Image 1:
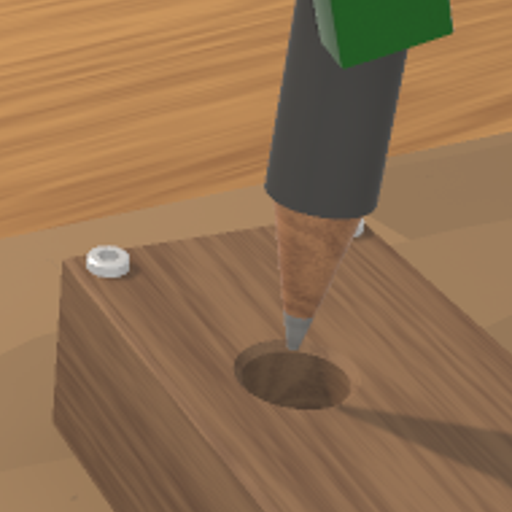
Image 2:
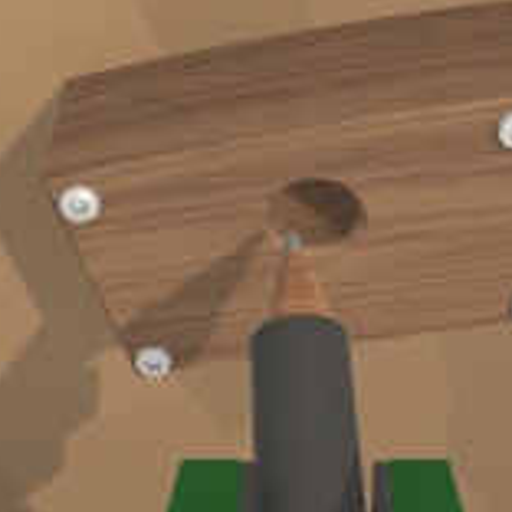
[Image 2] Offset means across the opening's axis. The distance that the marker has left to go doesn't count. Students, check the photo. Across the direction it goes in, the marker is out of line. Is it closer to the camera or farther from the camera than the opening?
Closer
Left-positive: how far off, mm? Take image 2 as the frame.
4.0 mm
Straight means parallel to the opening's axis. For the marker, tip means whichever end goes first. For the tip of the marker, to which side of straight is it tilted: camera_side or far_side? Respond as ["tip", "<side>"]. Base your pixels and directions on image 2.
["tip", "camera_side"]
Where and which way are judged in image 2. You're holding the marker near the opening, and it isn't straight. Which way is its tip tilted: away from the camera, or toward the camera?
toward
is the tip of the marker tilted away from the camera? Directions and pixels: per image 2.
no
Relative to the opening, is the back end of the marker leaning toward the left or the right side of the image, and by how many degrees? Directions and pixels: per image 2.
Toward the right side, 2 degrees
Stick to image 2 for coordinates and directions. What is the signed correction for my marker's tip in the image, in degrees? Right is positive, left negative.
2°
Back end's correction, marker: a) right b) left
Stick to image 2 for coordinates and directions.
b
